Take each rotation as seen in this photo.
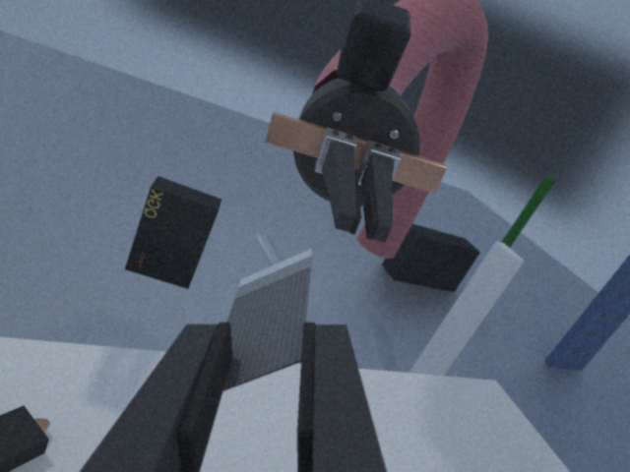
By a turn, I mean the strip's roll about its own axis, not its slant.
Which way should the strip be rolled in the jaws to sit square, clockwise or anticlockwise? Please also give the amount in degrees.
clockwise, 27°
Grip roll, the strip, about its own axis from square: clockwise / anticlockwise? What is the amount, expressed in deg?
anticlockwise, 27°
